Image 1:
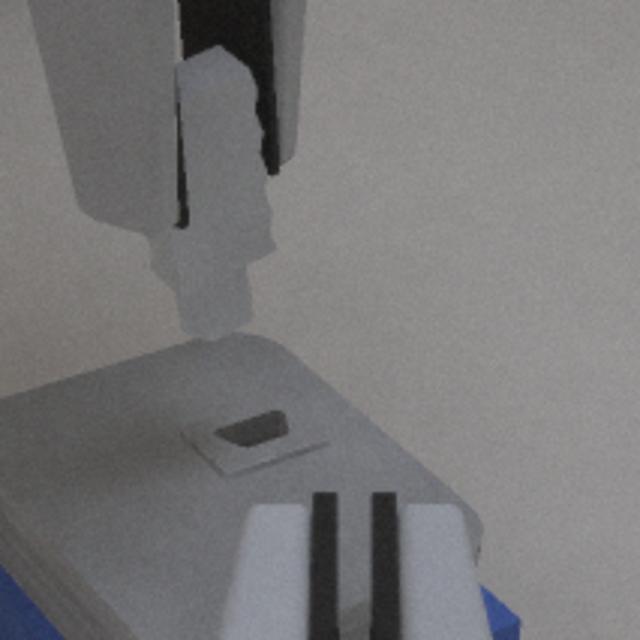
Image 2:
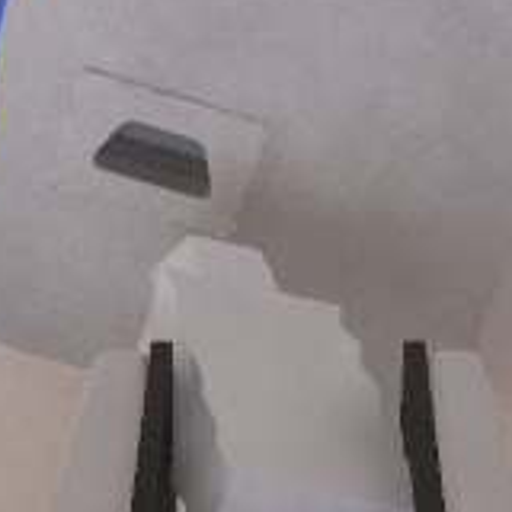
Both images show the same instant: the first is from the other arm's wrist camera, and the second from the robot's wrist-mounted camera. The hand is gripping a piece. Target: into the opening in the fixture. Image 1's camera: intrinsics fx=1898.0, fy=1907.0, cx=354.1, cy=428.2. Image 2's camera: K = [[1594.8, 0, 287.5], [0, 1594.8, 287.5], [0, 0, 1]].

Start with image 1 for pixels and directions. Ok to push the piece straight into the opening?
Not yet. Swing the piece's tail end 11 degrees right and 9 degrees to the far side, pivoting on its tip. Move the piece 6 mm right and 5 mm to the far side. Then push it straight in.
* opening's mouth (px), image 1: (256, 430)
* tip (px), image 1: (224, 323)
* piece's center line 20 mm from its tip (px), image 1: (206, 210)
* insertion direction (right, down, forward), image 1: [-0.12, 0.81, 0.58]
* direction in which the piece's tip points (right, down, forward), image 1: [0.07, 0.71, 0.70]
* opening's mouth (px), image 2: (157, 157)
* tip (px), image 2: (216, 264)
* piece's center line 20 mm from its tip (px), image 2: (258, 378)
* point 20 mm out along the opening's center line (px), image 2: (134, 233)
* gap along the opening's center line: 21 mm
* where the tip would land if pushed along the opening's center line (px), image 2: (231, 180)
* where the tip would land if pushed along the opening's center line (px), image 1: (212, 445)

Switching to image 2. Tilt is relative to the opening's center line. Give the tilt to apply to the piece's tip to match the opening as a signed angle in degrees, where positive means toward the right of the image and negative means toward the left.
+14°

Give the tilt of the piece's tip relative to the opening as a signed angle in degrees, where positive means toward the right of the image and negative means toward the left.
-14°

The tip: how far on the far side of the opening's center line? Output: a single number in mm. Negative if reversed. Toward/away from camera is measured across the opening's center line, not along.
1
